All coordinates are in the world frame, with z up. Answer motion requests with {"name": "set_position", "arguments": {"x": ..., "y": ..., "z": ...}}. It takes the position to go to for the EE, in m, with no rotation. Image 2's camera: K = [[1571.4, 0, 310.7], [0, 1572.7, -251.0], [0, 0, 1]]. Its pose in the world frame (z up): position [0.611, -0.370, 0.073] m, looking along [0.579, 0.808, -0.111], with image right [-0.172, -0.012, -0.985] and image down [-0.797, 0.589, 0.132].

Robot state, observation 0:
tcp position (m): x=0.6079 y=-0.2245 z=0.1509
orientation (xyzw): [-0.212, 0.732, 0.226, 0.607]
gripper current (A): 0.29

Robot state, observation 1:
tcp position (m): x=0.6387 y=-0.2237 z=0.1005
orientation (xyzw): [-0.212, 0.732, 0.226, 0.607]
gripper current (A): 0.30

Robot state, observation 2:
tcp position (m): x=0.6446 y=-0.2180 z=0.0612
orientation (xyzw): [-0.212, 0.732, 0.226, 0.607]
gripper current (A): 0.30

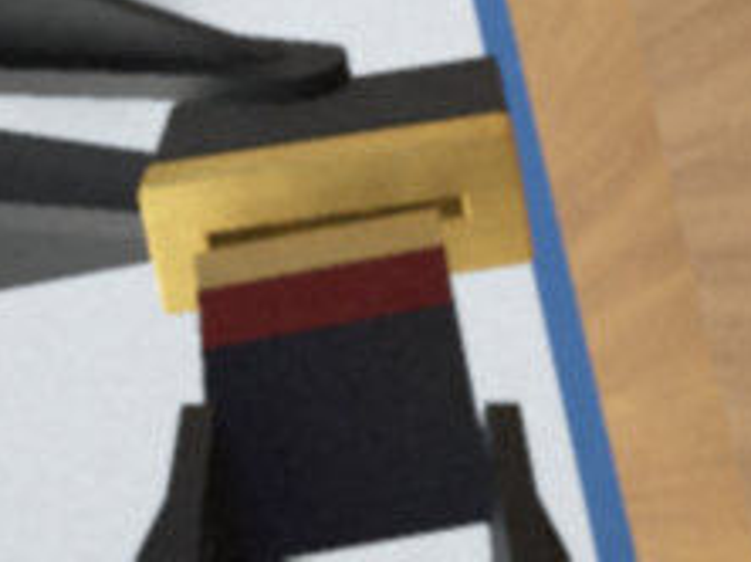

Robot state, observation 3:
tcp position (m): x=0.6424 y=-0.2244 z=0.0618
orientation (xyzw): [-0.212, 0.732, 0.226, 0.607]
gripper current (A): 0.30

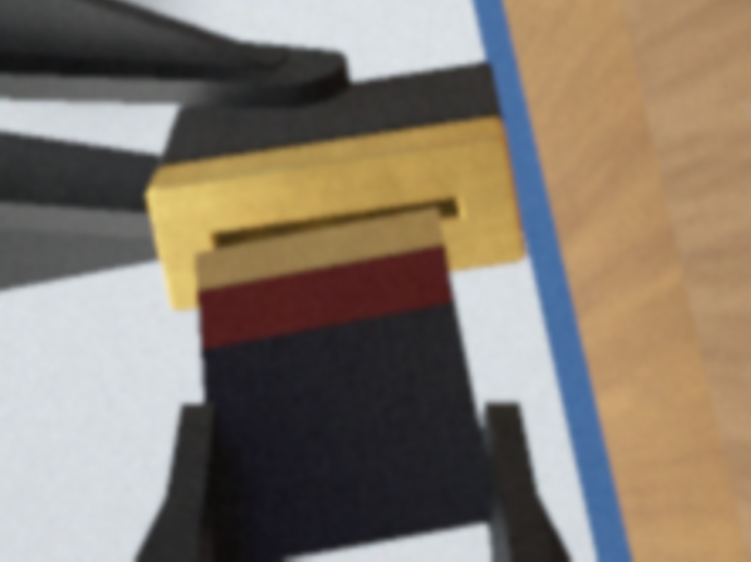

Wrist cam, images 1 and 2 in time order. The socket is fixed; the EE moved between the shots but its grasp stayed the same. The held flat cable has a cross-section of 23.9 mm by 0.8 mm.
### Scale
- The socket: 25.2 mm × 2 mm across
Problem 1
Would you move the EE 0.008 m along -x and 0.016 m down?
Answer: {"name": "set_position", "arguments": {"x": 0.6344, "y": -0.2244, "z": 0.0458}}

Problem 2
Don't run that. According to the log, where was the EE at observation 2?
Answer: x=0.6446 y=-0.2180 z=0.0612
